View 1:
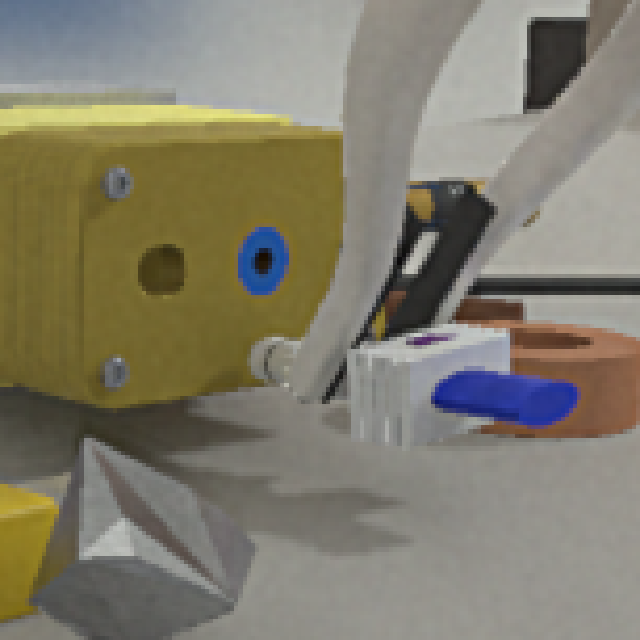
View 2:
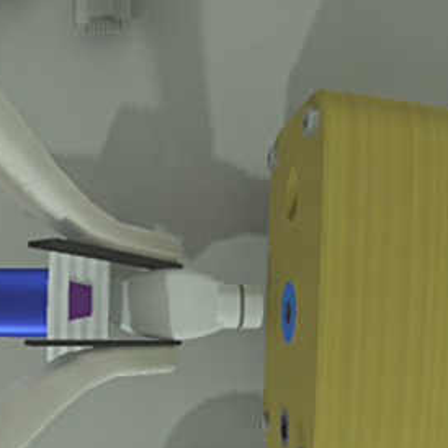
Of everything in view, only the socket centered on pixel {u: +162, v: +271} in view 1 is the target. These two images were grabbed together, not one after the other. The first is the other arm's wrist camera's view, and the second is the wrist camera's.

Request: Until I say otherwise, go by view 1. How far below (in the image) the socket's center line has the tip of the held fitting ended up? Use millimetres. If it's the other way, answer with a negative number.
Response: +9.0
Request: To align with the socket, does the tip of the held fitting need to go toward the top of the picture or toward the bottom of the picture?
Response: up
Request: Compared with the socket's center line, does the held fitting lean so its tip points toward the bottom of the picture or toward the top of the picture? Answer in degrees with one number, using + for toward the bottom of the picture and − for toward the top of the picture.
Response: +2
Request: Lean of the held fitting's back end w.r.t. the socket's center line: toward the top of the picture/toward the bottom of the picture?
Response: up
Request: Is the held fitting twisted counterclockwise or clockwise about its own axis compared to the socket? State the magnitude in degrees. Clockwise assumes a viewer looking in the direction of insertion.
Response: 5° counterclockwise
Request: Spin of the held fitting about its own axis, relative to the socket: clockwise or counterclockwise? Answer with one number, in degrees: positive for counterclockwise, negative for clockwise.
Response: +5
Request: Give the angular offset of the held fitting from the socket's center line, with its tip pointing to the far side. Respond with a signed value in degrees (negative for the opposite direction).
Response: +1
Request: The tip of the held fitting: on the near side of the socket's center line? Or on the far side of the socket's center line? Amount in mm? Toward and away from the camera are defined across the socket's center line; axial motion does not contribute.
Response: 21.7 mm to the far side
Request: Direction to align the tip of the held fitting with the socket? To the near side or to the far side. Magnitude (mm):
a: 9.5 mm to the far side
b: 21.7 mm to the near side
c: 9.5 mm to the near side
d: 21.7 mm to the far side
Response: b
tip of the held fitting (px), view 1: (268, 358)
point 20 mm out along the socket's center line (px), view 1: (260, 290)
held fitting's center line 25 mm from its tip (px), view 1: (391, 378)
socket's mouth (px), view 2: (292, 194)
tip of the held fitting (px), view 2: (259, 306)
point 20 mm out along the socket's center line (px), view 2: (168, 188)
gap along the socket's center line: 2.1 mm
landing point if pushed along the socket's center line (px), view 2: (270, 306)
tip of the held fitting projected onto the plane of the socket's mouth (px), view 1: (258, 355)
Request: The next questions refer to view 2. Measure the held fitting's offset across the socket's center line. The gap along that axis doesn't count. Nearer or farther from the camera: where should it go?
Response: nearer
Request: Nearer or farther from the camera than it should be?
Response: farther
